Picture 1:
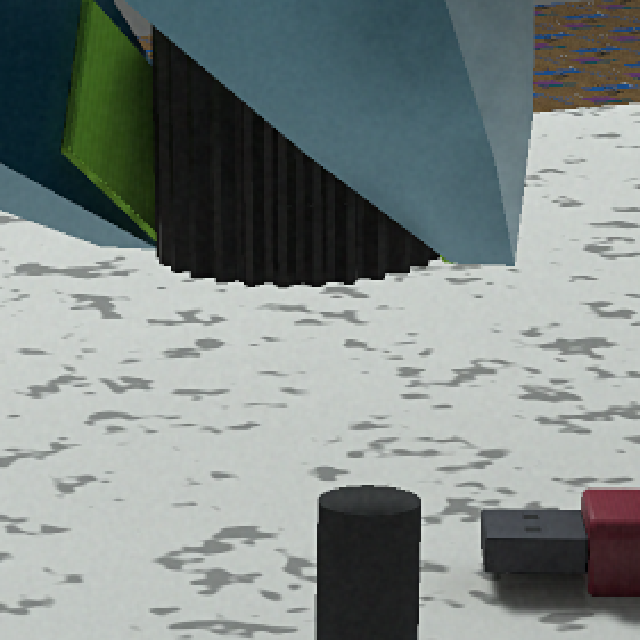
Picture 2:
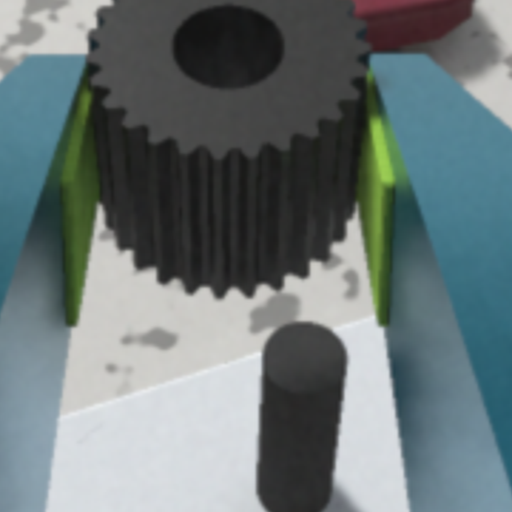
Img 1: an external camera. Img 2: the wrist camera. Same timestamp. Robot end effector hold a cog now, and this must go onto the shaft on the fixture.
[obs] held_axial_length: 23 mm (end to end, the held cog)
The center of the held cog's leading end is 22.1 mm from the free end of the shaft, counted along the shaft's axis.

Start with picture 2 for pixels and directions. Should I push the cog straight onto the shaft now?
Not yet. Shift the cog 9.3 mm right and 5.8 mm to the near side. Then slide it straight on.
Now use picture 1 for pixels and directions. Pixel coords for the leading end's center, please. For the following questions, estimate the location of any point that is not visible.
(298, 251)
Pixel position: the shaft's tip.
(369, 500)
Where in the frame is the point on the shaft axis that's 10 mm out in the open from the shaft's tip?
(371, 397)
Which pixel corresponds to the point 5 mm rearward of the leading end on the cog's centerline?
(298, 200)
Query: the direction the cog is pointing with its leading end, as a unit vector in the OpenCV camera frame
[0.05, 0.94, 0.35]
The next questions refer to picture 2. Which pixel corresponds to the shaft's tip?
(305, 357)
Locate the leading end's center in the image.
(228, 191)
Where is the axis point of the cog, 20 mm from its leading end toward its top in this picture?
(228, 67)
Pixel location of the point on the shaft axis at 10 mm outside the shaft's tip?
(309, 306)
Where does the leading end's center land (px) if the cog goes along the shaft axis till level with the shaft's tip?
(226, 310)
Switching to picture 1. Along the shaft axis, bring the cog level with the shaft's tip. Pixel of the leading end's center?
(295, 474)
